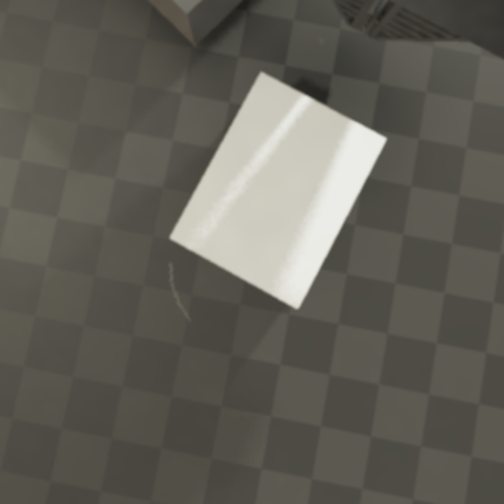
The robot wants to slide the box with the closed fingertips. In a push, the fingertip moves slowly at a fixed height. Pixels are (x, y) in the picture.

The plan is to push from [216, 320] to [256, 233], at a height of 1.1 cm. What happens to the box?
It slides along with almost no turn.
